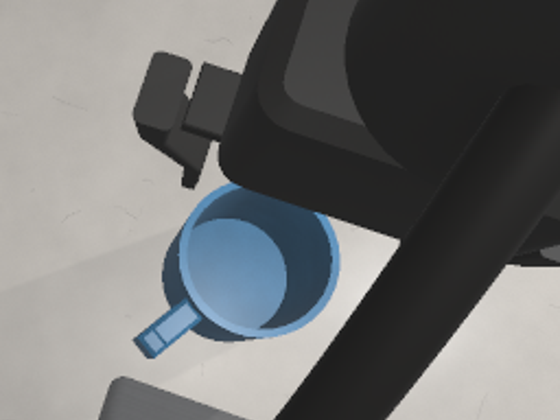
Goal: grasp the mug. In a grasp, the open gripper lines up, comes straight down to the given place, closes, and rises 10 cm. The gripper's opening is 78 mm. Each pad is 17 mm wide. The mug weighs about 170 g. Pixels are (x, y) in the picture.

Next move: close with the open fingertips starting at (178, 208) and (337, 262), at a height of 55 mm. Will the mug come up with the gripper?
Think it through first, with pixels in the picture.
Way in: clear.
The fingers overlap it by 25 mm from their tips.
Width at the pads: 67 mm
Once gripped, the pads press on it about 10° from head-on.
Weight: about 170 g
Center of mass: (229, 277), 21 mm horizontally from the middle of where it's gripped
The pads can hold that.
Answer: Yes
